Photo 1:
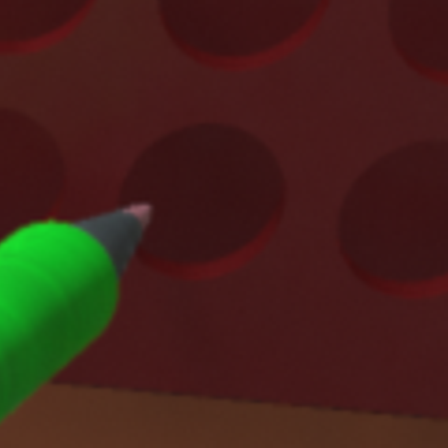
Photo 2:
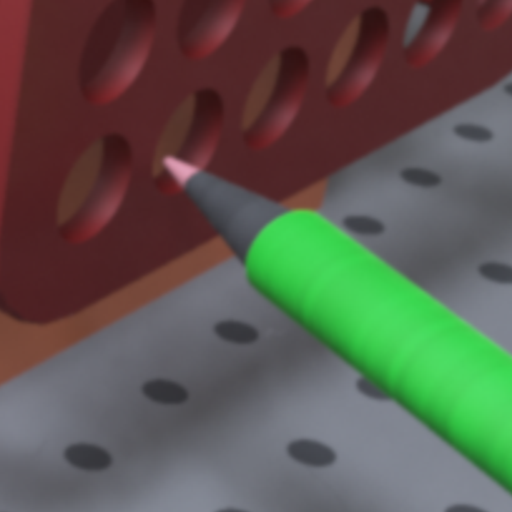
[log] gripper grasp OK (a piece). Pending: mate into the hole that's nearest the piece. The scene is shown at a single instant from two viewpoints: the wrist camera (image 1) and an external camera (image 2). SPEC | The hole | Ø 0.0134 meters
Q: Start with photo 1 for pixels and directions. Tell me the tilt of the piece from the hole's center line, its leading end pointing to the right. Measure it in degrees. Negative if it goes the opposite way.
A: 19
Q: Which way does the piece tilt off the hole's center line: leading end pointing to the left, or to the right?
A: Right
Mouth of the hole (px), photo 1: (200, 202)
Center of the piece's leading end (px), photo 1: (145, 210)
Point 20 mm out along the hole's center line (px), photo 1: (210, 283)
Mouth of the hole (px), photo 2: (188, 141)
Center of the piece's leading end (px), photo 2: (167, 161)
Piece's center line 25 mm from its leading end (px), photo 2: (304, 266)
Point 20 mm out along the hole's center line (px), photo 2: (342, 206)
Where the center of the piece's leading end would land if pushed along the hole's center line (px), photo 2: (165, 160)
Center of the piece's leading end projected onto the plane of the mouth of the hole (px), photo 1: (145, 209)
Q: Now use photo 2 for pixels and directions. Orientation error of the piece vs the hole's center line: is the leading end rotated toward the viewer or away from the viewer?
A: Away
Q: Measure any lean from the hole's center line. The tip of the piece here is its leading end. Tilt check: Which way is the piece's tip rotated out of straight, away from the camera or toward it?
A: The tip is rotated 17° away from the camera.
